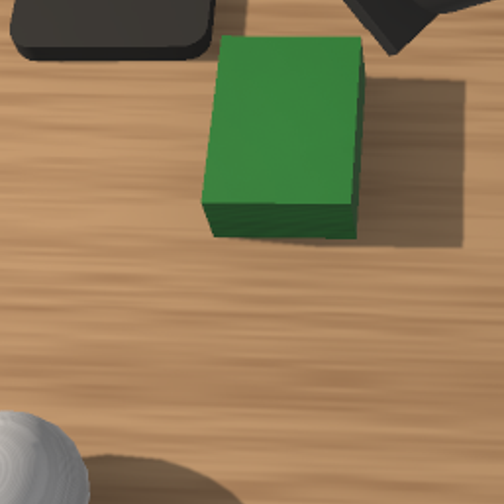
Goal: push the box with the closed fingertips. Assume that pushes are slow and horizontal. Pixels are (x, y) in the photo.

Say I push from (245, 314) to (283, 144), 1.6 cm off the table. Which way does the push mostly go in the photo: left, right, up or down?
up

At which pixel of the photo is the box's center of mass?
(288, 136)

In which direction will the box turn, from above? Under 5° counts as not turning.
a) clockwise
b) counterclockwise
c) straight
c
